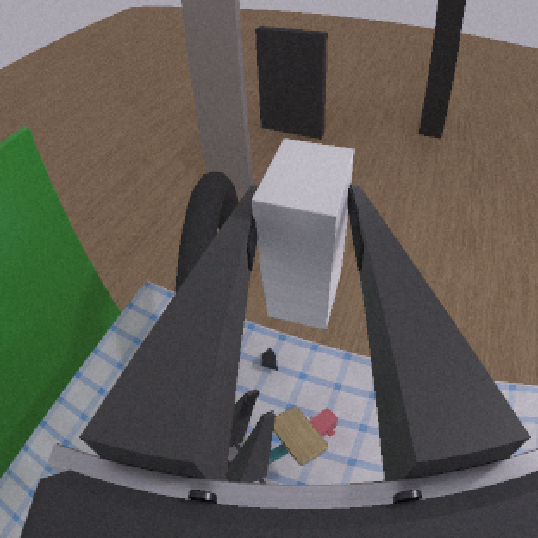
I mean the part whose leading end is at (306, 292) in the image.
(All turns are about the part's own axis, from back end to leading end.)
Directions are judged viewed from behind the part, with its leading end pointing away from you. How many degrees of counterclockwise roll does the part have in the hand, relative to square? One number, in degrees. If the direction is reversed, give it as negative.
-15
